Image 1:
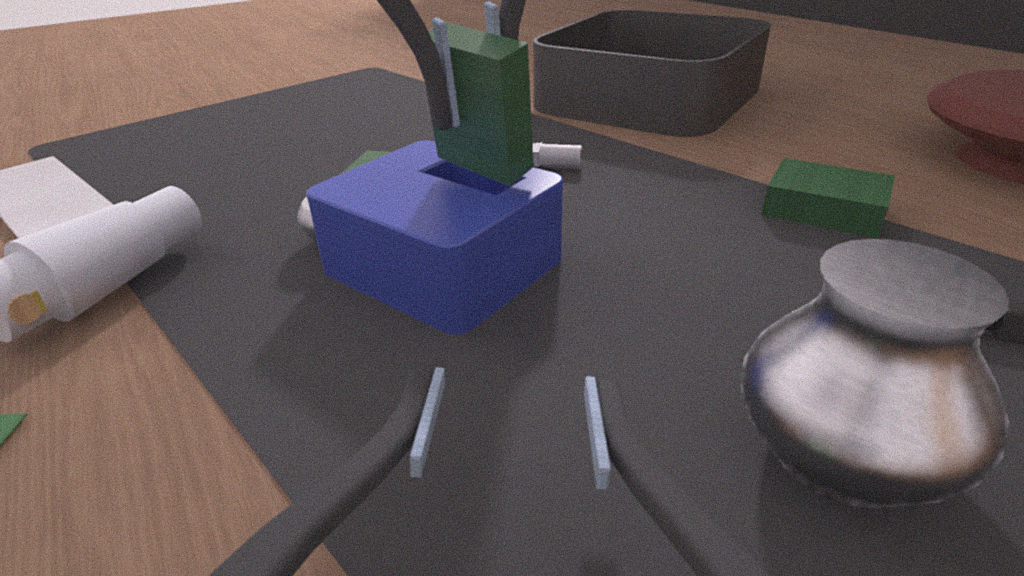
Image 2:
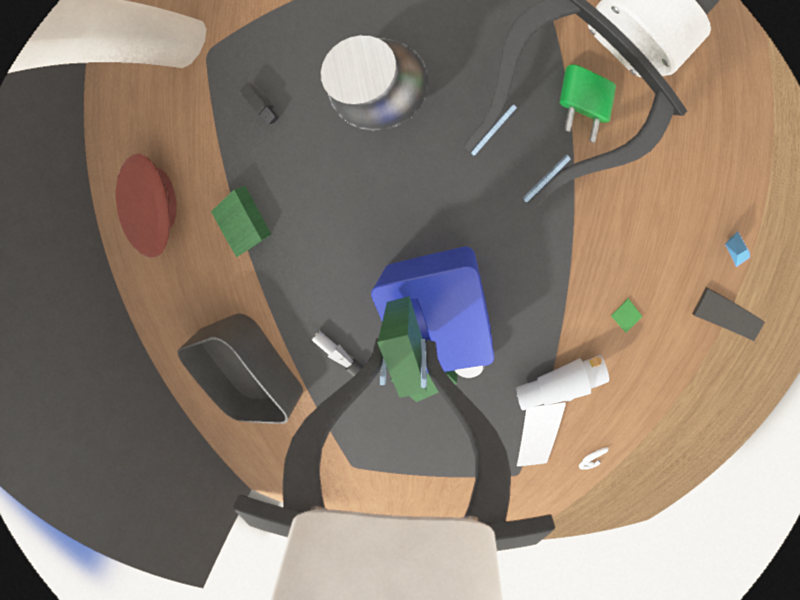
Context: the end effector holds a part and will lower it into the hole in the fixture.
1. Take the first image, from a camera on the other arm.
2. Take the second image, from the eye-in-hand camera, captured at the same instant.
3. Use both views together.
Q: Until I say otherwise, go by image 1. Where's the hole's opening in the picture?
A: x=471, y=174

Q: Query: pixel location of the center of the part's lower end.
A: x=484, y=162

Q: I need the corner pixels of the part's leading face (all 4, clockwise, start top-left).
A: x=437, y=157, x=462, y=140, x=533, y=167, x=509, y=186

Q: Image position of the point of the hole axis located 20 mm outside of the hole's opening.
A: x=467, y=126

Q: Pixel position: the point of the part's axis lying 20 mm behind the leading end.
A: x=479, y=116

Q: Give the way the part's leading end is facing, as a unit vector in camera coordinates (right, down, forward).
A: [0.08, 0.71, 0.70]

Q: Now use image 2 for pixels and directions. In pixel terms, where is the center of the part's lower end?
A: x=406, y=324

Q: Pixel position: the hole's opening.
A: x=412, y=326

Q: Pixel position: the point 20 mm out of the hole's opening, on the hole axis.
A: x=407, y=344

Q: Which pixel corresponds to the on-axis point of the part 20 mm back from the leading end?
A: x=405, y=339

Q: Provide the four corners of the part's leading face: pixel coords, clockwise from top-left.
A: x=386, y=301, x=409, y=295, x=424, y=344, x=403, y=349

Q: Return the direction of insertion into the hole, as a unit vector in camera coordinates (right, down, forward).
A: [0.19, -0.50, 0.85]

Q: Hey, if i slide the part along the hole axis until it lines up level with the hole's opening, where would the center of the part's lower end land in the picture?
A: x=407, y=319

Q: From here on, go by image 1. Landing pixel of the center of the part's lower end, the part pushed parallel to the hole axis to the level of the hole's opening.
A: x=485, y=176

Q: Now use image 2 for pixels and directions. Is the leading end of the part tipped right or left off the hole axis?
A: left

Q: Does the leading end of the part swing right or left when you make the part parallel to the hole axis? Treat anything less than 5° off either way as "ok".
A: right

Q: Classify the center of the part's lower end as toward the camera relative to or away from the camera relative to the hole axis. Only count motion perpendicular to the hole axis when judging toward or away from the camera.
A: toward

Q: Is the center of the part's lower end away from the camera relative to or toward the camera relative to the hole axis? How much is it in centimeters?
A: 0.5 cm toward

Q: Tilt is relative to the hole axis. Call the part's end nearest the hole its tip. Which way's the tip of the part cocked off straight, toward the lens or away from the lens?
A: Away

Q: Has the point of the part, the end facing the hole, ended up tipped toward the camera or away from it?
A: Away from it

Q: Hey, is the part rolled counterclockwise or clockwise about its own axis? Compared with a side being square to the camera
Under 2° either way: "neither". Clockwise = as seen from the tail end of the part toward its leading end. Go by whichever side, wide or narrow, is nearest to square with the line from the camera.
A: counterclockwise

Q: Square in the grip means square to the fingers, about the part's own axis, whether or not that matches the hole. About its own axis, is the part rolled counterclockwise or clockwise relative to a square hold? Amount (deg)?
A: 19° counterclockwise
